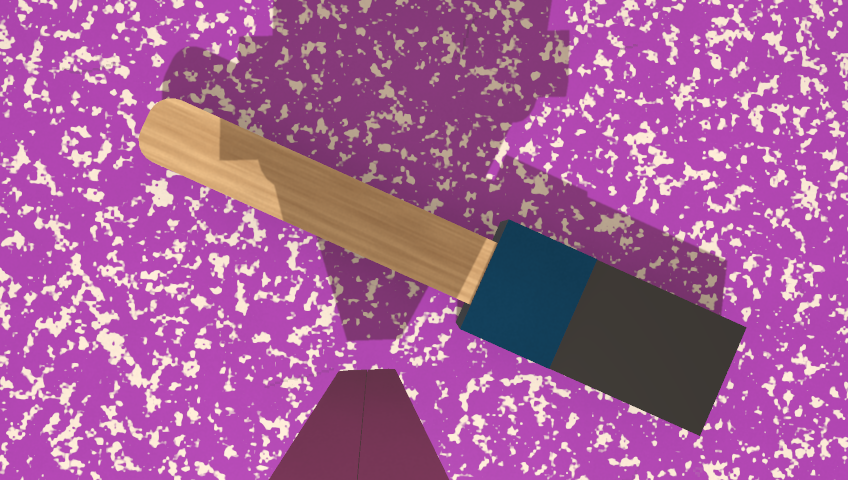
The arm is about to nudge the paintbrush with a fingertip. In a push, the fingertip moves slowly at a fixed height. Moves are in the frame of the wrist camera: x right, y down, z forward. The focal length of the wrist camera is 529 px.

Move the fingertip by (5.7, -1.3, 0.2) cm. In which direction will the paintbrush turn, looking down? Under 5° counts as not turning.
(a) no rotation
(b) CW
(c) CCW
c
